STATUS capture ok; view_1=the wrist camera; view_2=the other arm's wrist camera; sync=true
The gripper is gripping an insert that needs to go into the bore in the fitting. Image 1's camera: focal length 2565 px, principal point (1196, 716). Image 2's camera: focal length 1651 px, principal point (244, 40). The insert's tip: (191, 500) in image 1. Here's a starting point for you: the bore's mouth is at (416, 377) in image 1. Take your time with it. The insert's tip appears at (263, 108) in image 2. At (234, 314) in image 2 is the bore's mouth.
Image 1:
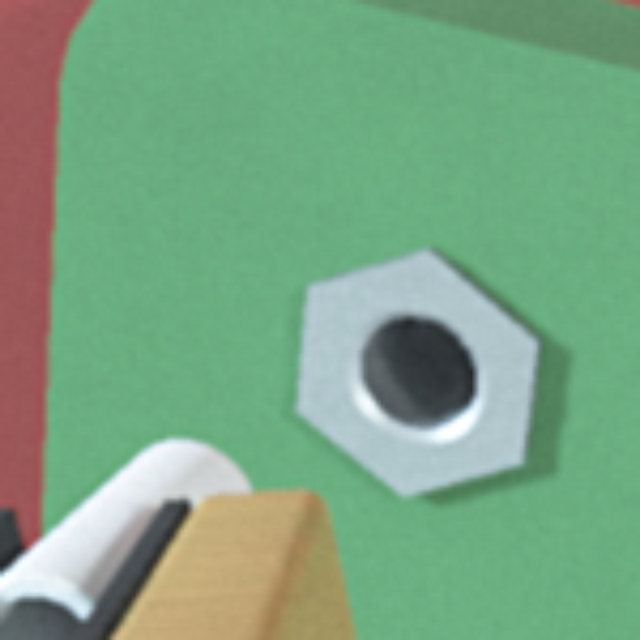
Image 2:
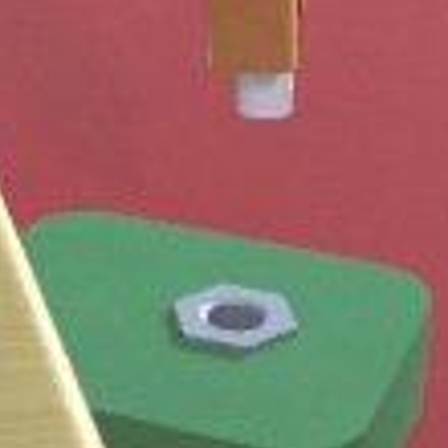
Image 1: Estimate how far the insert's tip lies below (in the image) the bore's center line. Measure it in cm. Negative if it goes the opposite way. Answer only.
-0.2
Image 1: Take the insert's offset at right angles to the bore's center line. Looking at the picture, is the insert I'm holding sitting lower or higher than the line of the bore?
higher
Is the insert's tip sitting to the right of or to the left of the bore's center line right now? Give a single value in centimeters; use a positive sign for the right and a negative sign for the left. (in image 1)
-0.4
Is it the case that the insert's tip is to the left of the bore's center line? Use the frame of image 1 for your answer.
Yes
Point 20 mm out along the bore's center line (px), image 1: (320, 477)
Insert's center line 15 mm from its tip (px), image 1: (87, 600)
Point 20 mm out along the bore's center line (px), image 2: (240, 186)
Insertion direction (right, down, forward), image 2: [-0.04, 0.94, 0.33]
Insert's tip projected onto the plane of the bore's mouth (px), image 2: (254, 302)
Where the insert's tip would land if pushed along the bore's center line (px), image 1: (357, 343)
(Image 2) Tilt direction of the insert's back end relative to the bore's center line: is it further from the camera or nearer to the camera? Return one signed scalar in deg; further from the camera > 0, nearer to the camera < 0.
0
